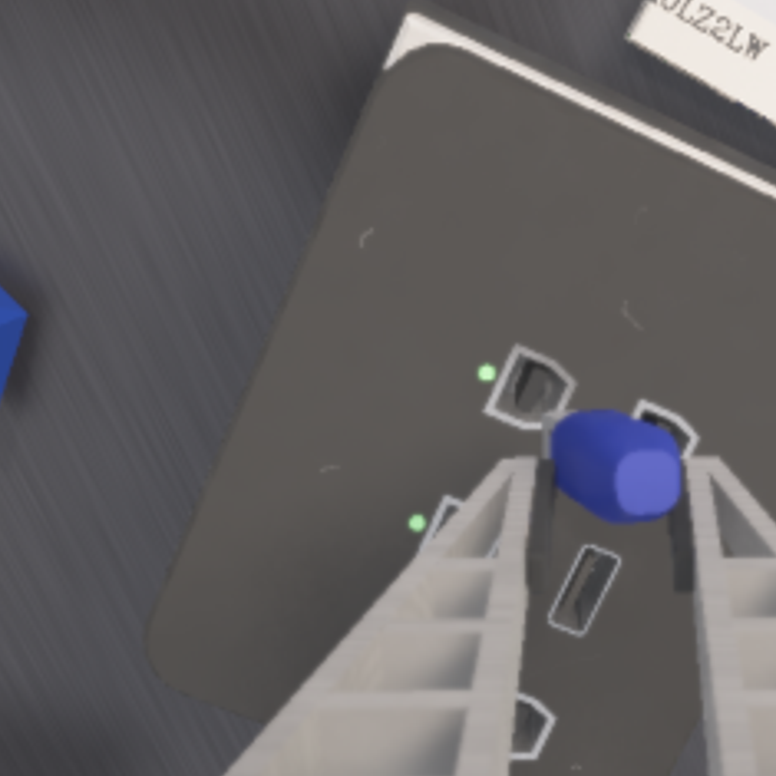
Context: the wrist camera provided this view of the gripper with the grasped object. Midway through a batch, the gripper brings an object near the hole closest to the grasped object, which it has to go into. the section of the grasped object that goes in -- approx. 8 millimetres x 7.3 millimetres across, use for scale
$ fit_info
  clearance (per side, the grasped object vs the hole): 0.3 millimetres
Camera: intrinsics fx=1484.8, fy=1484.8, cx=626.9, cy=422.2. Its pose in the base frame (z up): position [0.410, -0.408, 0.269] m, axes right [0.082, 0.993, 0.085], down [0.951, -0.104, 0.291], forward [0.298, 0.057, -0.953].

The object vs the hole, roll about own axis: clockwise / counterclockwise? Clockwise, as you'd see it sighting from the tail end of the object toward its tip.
counterclockwise

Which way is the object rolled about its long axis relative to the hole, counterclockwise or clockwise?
counterclockwise

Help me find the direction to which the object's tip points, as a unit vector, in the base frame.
[0.17, -0.19, -0.97]

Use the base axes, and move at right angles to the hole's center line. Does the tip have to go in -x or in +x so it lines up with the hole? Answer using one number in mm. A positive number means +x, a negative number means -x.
-2.6

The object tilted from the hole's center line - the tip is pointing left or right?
left

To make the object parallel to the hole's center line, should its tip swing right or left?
right

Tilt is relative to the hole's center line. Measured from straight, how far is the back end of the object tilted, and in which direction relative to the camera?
10°, toward the camera

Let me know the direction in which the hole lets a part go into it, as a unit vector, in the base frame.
[0.00, 0.00, -1.00]

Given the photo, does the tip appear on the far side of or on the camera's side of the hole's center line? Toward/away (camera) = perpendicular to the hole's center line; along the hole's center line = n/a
far side

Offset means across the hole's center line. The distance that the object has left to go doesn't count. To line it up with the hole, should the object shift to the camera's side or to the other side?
the camera's side

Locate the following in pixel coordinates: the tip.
[570, 441]

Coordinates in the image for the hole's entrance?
[532, 392]

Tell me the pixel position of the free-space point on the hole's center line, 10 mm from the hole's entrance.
[534, 413]

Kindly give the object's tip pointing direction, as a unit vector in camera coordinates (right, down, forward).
[-0.26, -0.10, 0.96]

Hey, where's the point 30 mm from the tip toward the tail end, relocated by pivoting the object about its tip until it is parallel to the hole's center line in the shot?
[584, 526]

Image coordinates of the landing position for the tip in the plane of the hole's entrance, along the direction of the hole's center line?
[565, 407]
